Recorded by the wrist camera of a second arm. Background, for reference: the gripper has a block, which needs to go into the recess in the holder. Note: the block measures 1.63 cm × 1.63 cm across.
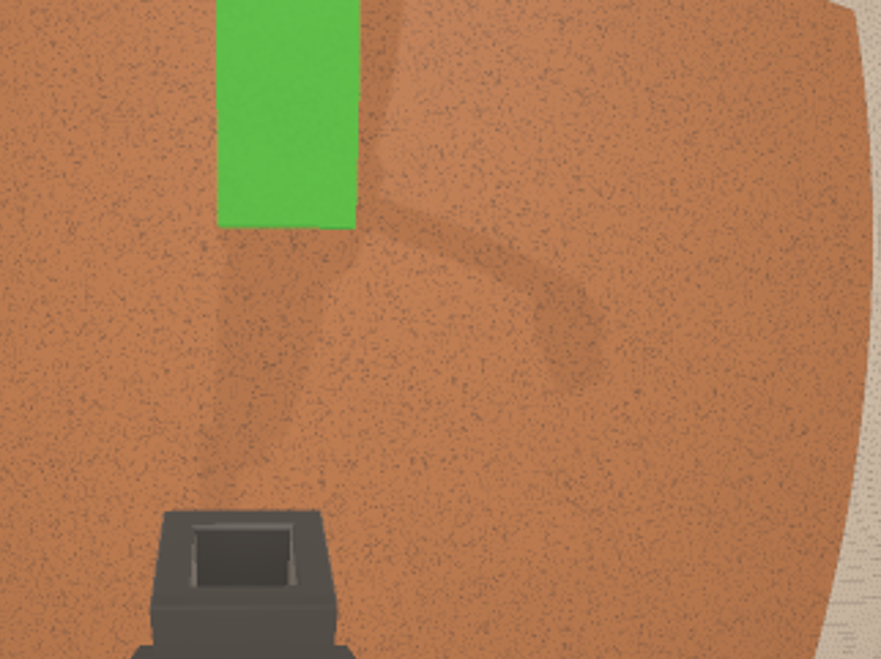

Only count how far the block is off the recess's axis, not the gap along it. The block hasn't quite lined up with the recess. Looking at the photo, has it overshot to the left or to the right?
It has overshot to the right.

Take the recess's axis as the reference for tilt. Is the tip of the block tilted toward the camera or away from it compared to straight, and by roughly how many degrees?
Toward the camera, 6.1°

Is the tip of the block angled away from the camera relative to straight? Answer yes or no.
no

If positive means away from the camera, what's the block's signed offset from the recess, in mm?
-4 mm

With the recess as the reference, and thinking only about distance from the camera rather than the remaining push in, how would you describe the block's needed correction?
Further from the camera

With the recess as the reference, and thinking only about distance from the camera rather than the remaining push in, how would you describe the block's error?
Closer to the camera than the target
